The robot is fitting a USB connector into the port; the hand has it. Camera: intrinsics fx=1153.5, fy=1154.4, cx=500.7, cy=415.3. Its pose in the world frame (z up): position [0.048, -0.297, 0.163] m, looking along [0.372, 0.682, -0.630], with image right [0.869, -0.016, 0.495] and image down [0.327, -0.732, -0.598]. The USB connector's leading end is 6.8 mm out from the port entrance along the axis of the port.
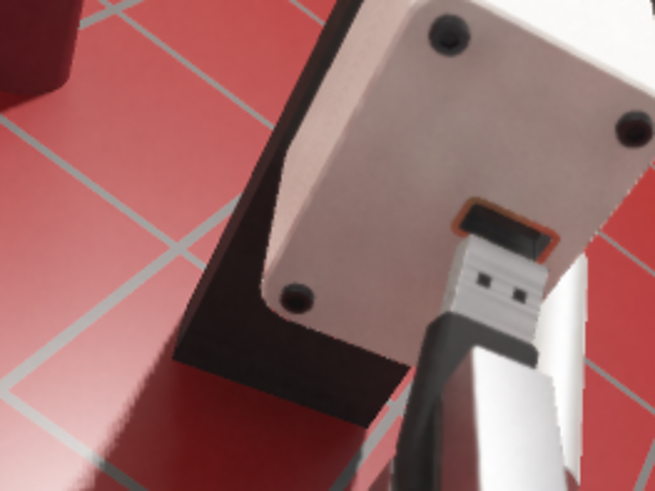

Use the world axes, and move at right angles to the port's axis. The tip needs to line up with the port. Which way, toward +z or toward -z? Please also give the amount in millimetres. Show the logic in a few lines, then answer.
Move to the right ≈ 0.4 mm, along [0.86, 0.00, 0.52]
Move away from the viewer ≈ 1.4 mm, along [0.52, 0.00, -0.86]
z: 0.4 × 0.52 + 1.4 × -0.86 = -1.0 mm
Answer: -z, 1.0 mm
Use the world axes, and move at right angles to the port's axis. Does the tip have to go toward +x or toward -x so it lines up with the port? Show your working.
Move to the right ≈ 0.4 mm, along [0.86, 0.00, 0.52]
Move away from the viewer ≈ 1.4 mm, along [0.52, 0.00, -0.86]
x: 0.4 × 0.86 + 1.4 × 0.52 = 1.1 mm
Answer: +x
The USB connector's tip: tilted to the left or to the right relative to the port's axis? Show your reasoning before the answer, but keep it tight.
Tip at [503, 256]
10 mm back along its center line: [487, 322]
If it were straight, that would be at [504, 306]
The difference has a component of 18.0 px to the left
At about 7.79 px/mm, that's 18.0 / 7.79 = 2.3 mm
Its rear end leans asin(2.3 / 10) = 13° that way, so its tip points to the right
Answer: right
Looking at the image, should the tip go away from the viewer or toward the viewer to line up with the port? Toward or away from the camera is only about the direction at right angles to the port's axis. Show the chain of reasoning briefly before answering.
Tip at [503, 256], port at [505, 232]
Gap along the axis ≈ 6.8 mm
Pushed straight in, it lands at [502, 224]
Its miss has a component of 8.4 px toward the viewer
Scale that way ≈ 5.83 px/mm
Offset = 8.4 / 5.83 = 1.4 mm
Answer: away
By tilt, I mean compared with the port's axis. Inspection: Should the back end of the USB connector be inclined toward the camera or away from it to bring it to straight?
The back end should be inclined 21° toward the camera.
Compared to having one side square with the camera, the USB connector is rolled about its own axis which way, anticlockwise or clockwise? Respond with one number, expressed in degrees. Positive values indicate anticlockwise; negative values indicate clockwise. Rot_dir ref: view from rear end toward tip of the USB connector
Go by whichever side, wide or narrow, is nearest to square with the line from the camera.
-20
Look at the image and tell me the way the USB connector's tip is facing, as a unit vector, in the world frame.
[0.02, 0.91, 0.42]
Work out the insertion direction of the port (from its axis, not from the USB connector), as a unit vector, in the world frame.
[0.00, 1.00, 0.00]
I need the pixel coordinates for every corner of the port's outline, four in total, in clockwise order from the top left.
[474, 201], [554, 237], [535, 262], [456, 228]
